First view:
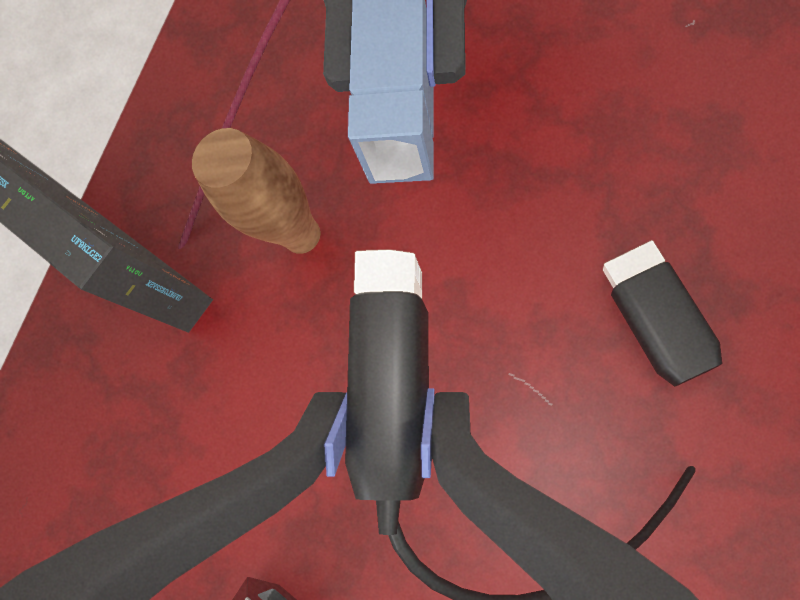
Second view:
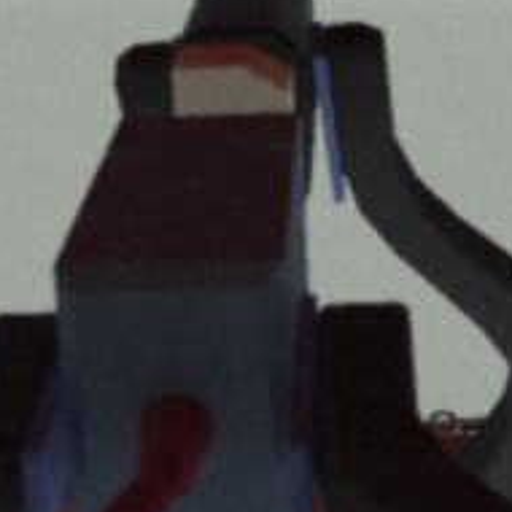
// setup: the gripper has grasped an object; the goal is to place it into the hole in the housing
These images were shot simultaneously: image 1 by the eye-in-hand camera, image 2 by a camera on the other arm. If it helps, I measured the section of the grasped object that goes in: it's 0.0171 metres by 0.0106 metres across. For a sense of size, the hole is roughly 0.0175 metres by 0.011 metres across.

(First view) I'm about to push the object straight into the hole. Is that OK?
Yes. It's lined up and straight, so push it straight in.
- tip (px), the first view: (391, 263)
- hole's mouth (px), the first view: (393, 161)
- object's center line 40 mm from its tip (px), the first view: (388, 475)
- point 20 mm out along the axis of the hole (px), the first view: (392, 254)
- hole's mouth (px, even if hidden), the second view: (218, 236)
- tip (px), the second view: (234, 154)
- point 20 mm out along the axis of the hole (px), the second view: (234, 161)
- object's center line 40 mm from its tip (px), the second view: (258, 48)
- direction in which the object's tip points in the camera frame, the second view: [-0.05, 0.25, -0.97]
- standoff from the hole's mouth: 2.20 cm
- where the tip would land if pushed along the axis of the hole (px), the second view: (217, 236)
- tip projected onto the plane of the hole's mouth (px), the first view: (393, 161)
